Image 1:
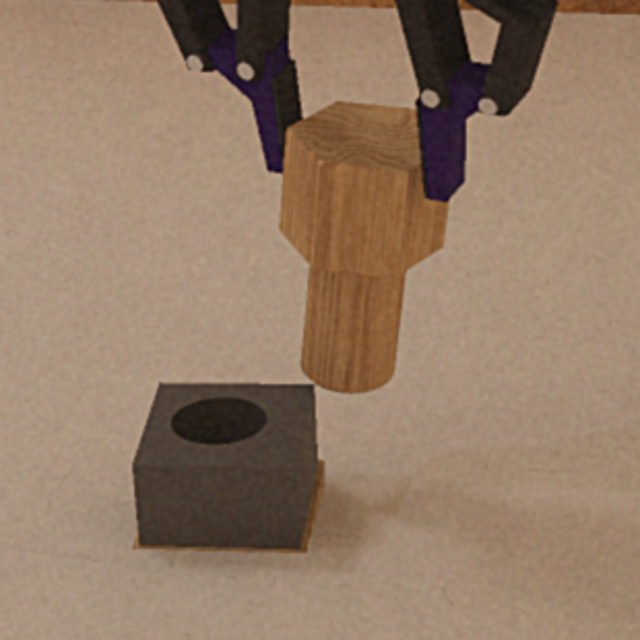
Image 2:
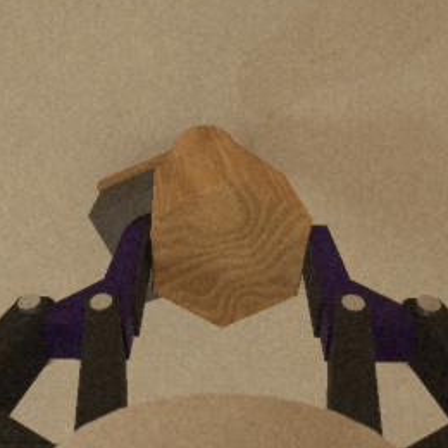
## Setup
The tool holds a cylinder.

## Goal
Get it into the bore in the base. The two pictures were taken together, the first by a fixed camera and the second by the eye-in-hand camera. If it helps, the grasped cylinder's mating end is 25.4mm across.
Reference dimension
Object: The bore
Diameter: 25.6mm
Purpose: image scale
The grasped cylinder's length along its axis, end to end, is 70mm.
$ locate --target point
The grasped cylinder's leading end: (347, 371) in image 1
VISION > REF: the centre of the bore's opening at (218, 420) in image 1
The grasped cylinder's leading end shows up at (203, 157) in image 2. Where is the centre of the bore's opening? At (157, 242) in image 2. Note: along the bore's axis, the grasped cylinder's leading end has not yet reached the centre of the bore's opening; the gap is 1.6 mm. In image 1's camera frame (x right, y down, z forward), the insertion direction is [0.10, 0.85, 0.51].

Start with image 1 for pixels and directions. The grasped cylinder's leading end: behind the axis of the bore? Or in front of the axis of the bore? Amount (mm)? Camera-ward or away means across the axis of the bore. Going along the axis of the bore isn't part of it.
behind, 20.5 mm
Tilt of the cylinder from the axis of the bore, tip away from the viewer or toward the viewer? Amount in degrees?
away, 4°
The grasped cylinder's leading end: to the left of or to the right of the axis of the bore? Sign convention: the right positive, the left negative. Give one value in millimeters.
34.7
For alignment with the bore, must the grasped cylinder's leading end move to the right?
no
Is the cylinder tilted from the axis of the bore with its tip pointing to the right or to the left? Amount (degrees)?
left, 6°
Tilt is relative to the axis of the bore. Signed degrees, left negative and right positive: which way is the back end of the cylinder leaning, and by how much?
+6°
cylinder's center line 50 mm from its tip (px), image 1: (364, 206)
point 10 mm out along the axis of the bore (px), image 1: (216, 387)
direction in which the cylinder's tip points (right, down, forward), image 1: [-0.01, 0.82, 0.57]
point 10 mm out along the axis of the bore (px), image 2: (153, 255)
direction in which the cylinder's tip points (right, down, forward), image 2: [-0.09, -0.40, 0.91]
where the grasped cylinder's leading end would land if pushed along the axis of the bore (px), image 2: (203, 156)
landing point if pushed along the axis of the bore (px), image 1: (347, 377)
